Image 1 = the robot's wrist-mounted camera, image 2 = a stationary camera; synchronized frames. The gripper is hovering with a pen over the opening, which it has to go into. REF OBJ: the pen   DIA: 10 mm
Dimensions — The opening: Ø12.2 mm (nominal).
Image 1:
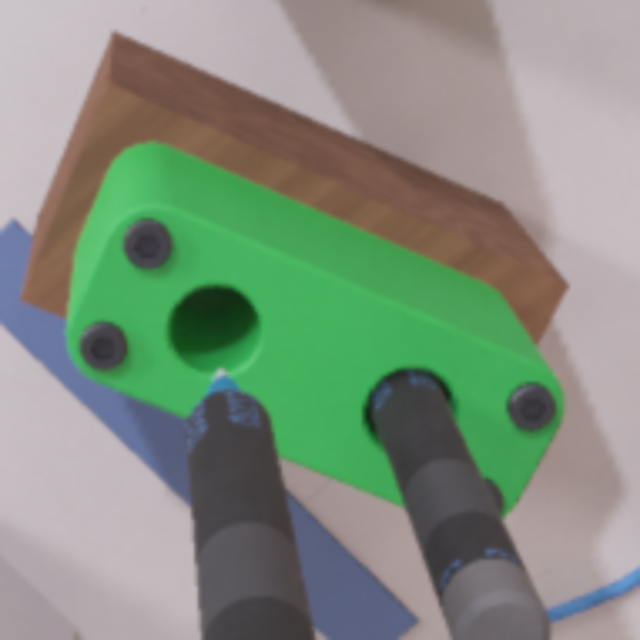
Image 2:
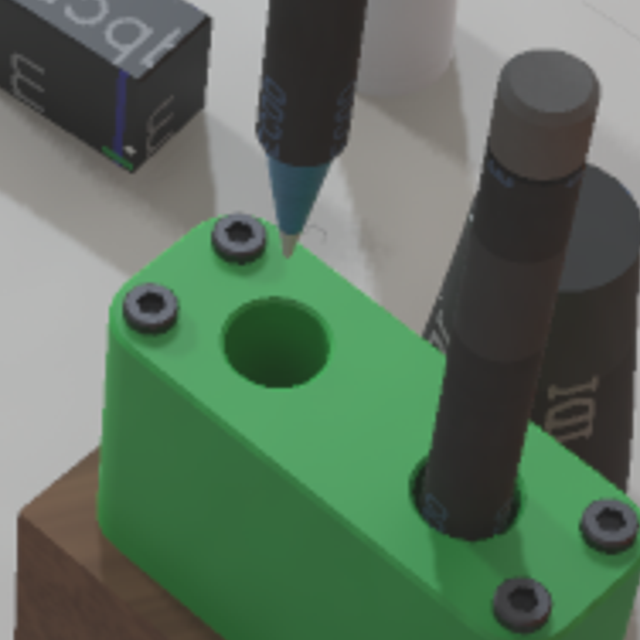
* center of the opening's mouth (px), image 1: (215, 331)
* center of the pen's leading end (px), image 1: (221, 373)
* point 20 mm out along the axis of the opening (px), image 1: (222, 377)
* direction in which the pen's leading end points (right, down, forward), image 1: [0.00, -0.43, 0.90]
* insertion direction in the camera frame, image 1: [0.00, -0.43, 0.91]
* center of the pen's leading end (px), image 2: (287, 254)
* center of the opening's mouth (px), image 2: (277, 342)
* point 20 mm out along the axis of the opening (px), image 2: (290, 234)
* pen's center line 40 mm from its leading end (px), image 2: (316, 14)
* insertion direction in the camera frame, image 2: [-0.03, 0.59, 0.81]
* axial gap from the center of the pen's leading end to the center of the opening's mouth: 17.0 mm
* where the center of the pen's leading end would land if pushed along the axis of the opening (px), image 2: (276, 345)
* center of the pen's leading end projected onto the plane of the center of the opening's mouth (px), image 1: (215, 334)
